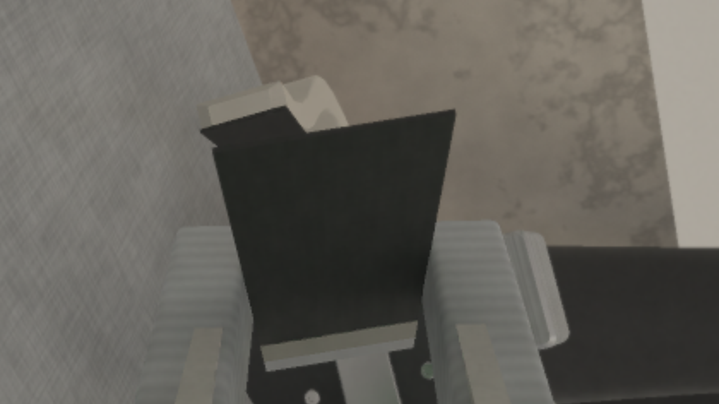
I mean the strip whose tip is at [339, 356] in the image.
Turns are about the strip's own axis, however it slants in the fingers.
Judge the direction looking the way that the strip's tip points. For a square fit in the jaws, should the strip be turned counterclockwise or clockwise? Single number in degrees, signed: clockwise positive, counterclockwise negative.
9
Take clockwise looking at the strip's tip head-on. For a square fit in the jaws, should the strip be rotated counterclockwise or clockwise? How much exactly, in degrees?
counterclockwise, 9 deg
